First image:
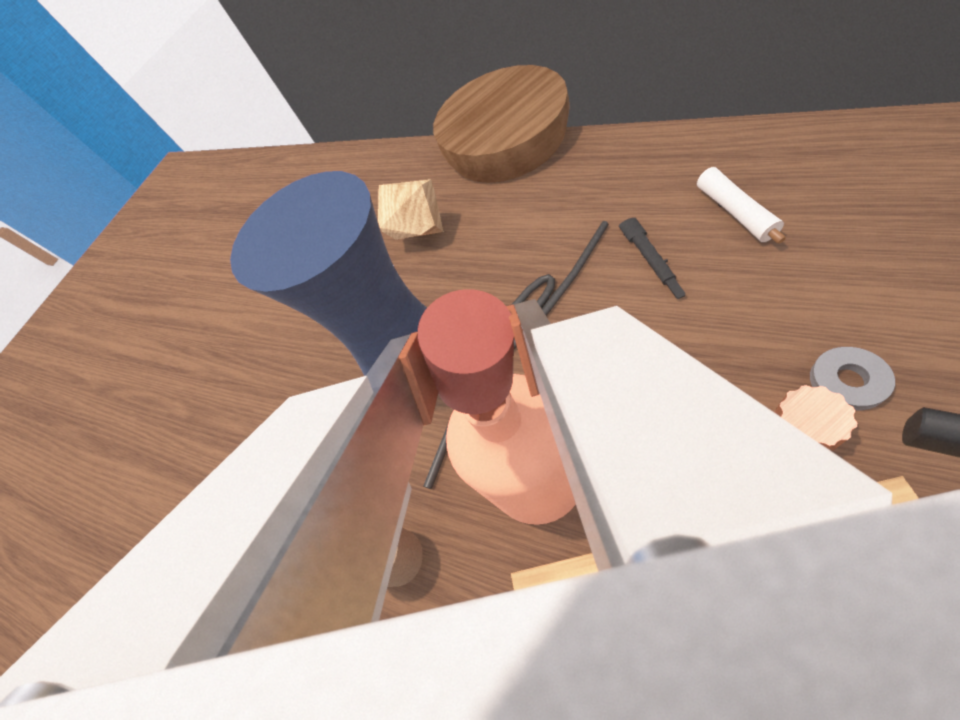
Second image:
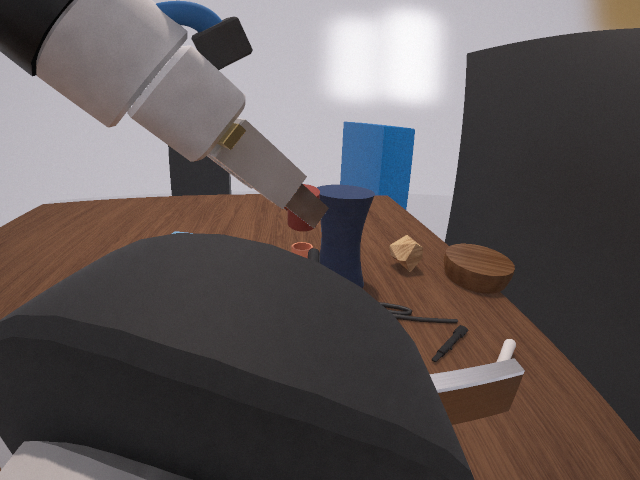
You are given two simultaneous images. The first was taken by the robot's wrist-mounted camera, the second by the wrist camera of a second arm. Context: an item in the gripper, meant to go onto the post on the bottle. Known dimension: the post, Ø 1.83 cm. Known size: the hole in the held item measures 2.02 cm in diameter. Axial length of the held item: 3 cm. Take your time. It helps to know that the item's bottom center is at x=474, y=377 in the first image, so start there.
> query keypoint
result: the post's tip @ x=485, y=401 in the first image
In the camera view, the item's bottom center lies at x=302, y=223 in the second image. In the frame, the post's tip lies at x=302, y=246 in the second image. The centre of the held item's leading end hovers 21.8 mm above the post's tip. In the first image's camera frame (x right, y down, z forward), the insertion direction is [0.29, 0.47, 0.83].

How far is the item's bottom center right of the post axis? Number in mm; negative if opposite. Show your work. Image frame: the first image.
Bottom at x=474, y=377, post at x=485, y=401
Gap along the axis ≈ 21.8 mm
Pushed straight on, it lands at x=492, y=404
Its miss has a component of 6.9 px right
Scale that way ≈ 2.75 px/mm
Offset = 6.9 / 2.75 = 2.5 mm
So: 2.5
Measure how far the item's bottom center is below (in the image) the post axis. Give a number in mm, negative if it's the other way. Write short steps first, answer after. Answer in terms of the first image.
Bottom at x=474, y=377, post at x=485, y=401
Gap along the axis ≈ 21.8 mm
Pushed straight on, it lands at x=492, y=404
Its miss has a component of 4.2 px down in the image
Scale that way ≈ 2.61 px/mm
Offset = 4.2 / 2.61 = 1.6 mm
So: 1.6
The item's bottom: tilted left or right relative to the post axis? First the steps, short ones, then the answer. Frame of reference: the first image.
Bottom at x=474, y=377
20 mm back along its center line: x=468, y=347
If it were straight, that would be at x=452, y=345
The difference has a component of 16.2 px right
At about 3.54 px/mm, that's 16.2 / 3.54 = 4.6 mm
Its upper end leans asin(4.6 / 20) = 13° that way, so its bottom points left
So: Left
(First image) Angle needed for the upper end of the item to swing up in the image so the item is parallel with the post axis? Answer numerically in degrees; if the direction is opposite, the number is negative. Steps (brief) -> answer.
Bottom at x=474, y=377
20 mm back along its center line: x=468, y=347
If it were straight, that would be at x=452, y=345
The difference has a component of 3.6 px down in the image
At about 3.16 px/mm, that's 3.6 / 3.16 = 1.1 mm
Its upper end leans asin(1.1 / 20) = 3° that way, so its bottom points up in the image
So: 3
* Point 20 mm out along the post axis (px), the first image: x=468, y=376
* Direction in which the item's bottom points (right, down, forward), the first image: [0.06, 0.44, 0.90]
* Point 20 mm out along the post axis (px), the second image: x=302, y=224
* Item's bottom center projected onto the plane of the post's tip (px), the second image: x=301, y=247
